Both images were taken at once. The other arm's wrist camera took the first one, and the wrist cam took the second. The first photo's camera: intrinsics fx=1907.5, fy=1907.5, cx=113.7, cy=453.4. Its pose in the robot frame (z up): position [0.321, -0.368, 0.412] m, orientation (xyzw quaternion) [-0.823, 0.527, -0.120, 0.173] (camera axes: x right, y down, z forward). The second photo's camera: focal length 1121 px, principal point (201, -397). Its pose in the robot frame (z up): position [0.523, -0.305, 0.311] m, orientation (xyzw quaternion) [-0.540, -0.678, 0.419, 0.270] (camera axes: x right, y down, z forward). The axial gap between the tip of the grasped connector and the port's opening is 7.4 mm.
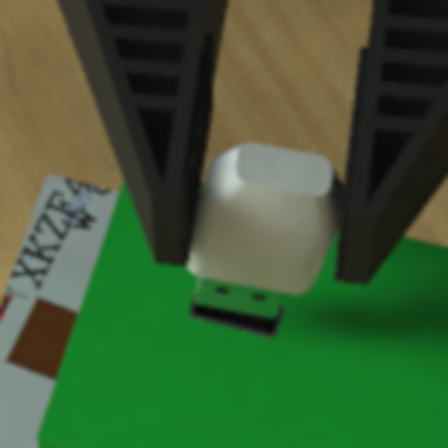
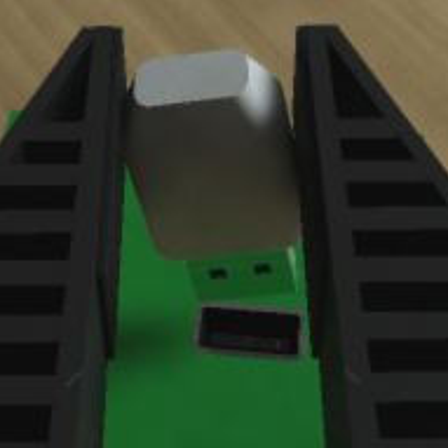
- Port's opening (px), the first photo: (236, 310)
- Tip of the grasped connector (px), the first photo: (236, 297)
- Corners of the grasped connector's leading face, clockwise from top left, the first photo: (197, 276), (279, 291), (275, 319), (193, 303)
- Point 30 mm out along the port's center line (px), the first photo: (253, 202)
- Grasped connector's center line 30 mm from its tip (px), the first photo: (274, 195)
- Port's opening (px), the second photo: (249, 330)
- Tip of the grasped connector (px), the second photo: (247, 280)
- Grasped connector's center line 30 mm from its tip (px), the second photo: (202, 118)
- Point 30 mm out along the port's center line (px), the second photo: (231, 184)
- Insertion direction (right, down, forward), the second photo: [0.09, 0.86, 0.50]
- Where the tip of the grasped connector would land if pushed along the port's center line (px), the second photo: (251, 313)
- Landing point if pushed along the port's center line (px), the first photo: (232, 322)
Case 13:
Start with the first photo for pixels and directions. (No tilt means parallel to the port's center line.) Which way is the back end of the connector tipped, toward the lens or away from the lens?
Toward the lens
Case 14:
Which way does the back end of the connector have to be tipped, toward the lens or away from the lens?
Away from the lens
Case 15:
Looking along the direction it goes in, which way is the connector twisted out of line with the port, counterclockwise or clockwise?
It's twisted 7° counterclockwise out of line.
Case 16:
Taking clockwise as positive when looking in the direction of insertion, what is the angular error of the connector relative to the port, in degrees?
-7°
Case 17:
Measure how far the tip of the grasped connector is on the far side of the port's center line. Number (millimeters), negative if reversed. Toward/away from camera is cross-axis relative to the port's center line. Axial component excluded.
-2.0
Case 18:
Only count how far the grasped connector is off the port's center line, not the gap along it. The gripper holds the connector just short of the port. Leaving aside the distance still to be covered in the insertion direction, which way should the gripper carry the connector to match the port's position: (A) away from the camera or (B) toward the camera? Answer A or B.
A
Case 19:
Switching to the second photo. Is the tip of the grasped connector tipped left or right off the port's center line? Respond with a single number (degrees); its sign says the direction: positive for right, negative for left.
5
